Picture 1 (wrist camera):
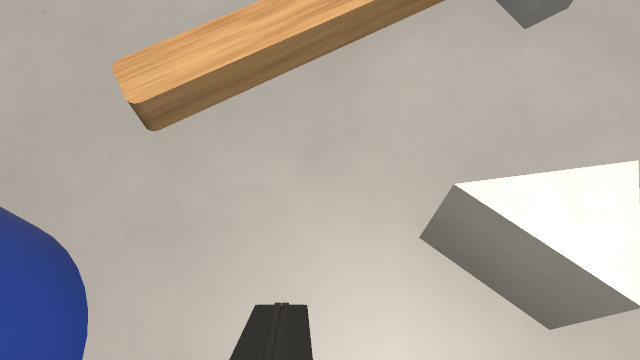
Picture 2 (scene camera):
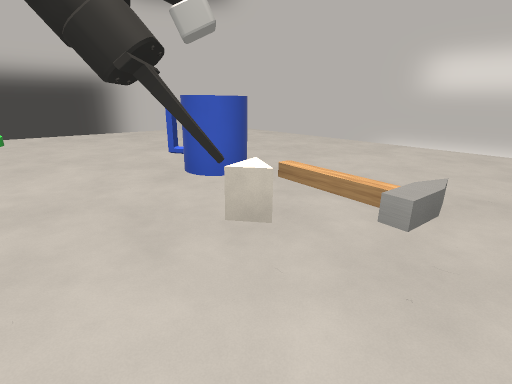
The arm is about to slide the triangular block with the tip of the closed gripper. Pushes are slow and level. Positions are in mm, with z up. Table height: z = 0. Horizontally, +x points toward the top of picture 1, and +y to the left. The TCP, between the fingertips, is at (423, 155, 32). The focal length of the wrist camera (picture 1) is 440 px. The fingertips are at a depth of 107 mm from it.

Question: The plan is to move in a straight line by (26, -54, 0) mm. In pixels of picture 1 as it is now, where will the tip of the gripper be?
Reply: (486, 214)

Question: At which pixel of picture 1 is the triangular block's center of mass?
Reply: (536, 240)

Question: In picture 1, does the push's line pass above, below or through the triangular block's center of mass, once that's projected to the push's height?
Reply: Above it

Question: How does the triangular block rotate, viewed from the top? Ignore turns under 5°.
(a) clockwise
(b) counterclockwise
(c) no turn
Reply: a

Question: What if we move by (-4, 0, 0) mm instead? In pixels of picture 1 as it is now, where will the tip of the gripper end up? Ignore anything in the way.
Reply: (281, 334)

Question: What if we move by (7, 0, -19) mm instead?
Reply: (288, 300)

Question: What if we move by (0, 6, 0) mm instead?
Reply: (255, 315)
